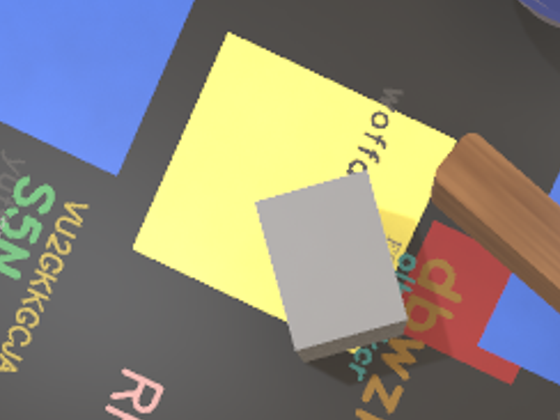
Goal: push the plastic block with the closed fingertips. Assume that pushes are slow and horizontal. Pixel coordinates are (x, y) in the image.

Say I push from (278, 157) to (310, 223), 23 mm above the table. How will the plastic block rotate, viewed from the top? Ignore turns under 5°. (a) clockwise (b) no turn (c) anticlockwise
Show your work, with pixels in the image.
In the image, it goes mostly down.
The center of mass is at (333, 273).
The push's line passes through the center of mass.
Pushing down, through the center of mass, slides it with almost no turn.
Answer: b
